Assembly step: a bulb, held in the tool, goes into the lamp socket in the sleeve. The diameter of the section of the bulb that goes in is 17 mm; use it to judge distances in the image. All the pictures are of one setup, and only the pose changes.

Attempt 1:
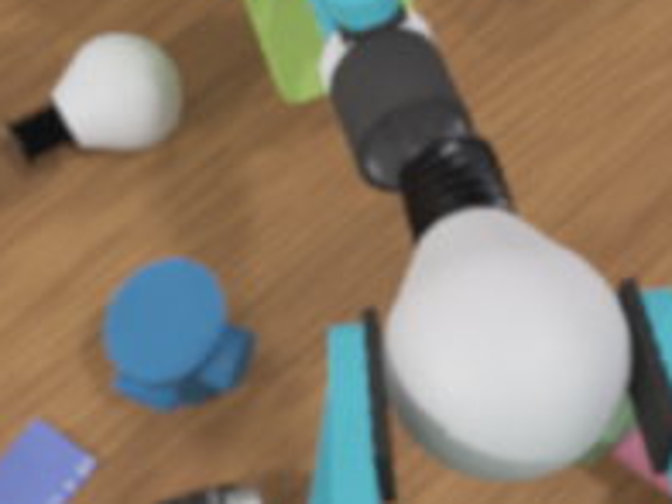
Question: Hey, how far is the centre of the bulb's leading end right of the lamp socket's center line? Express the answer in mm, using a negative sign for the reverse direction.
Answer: 3.4
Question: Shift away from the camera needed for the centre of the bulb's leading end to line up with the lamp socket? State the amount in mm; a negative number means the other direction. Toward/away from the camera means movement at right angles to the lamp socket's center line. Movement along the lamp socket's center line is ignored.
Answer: 3.7
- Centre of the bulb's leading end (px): [445, 166]
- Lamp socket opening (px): [415, 148]

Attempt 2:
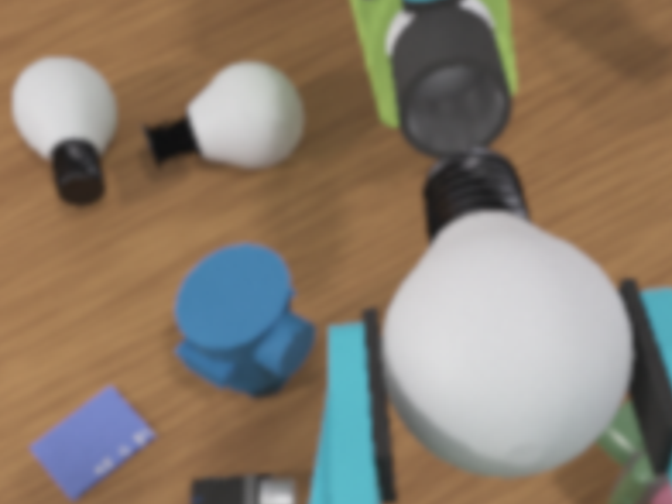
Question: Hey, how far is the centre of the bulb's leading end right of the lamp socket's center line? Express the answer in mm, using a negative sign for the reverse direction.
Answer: 0.0
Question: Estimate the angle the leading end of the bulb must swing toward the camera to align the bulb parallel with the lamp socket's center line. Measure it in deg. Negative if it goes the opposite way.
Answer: 0
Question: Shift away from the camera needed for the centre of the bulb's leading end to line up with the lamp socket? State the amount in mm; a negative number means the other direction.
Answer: 0.0
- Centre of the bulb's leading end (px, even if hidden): [470, 186]
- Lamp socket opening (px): [454, 111]

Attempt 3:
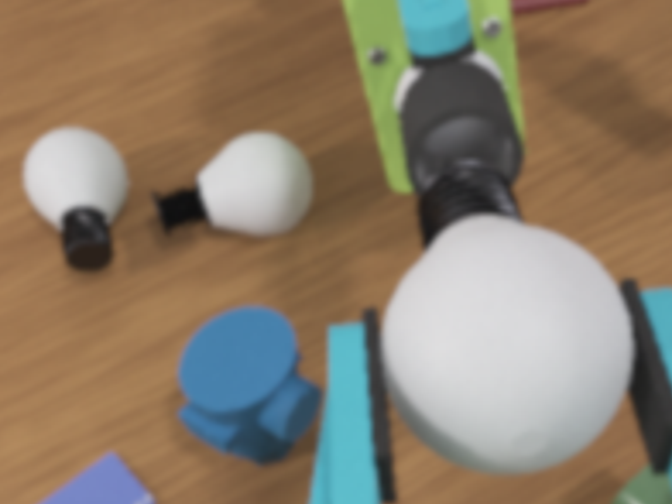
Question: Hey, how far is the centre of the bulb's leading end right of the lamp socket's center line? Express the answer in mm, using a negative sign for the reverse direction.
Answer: -1.6
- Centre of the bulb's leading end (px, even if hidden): [463, 201]
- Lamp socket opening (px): [464, 163]

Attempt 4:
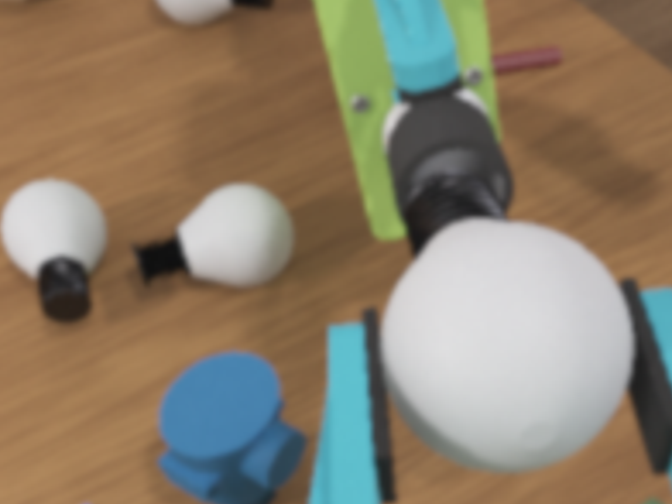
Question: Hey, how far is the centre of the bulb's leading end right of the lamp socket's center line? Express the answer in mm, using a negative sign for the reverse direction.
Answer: -1.6
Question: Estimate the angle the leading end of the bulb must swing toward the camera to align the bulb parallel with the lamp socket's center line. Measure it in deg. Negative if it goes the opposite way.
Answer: -2
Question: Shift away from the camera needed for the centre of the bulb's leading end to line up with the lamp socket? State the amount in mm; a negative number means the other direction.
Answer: 1.3
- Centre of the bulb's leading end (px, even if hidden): [449, 210]
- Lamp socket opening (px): [454, 195]

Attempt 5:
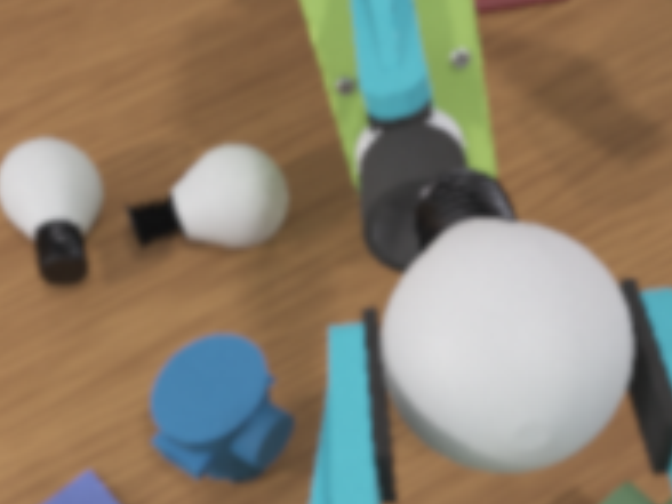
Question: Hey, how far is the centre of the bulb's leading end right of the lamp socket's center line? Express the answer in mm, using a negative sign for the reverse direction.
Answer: 7.4
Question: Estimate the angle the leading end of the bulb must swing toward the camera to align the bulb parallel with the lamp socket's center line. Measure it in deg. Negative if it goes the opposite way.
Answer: 6
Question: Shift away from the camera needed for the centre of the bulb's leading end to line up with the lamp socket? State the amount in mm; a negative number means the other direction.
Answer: 5.7
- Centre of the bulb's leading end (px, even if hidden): [460, 210]
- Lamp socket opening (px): [421, 229]

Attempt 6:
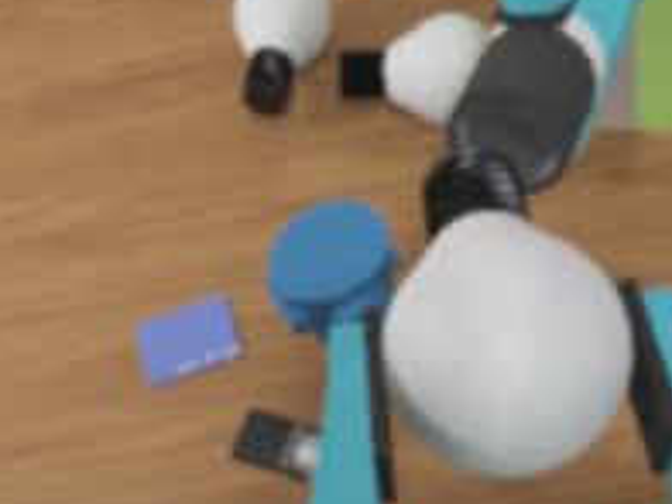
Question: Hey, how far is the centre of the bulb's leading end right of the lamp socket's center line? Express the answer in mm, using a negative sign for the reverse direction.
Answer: -2.6
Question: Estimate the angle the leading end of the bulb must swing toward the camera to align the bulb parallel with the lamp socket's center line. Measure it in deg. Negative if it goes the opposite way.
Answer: 11
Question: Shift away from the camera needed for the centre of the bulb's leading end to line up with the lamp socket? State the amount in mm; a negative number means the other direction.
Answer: -6.2
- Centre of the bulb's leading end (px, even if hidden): [470, 186]
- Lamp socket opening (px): [507, 144]

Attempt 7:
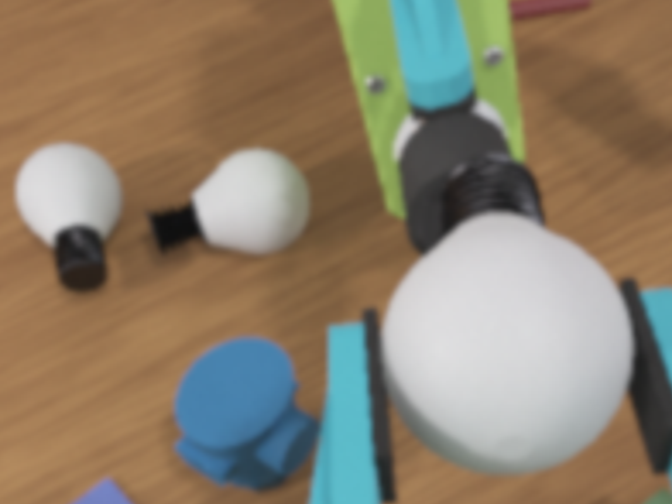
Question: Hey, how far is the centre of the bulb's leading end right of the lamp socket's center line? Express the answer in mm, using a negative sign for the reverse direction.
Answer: 4.9
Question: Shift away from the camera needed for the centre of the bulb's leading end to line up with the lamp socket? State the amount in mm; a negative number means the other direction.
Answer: 4.7
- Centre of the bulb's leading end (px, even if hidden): [489, 194]
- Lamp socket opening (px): [466, 220]

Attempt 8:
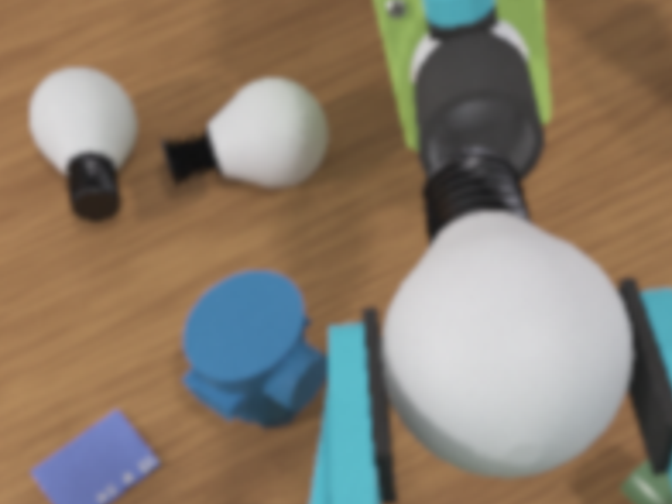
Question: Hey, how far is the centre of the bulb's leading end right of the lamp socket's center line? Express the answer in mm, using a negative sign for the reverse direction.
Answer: -2.8
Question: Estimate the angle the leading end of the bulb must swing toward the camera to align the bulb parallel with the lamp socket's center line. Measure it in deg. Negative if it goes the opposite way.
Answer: -1
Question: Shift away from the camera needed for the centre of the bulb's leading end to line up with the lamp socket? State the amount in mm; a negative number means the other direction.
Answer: -3.4
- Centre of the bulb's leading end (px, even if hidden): [470, 186]
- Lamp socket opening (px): [481, 146]
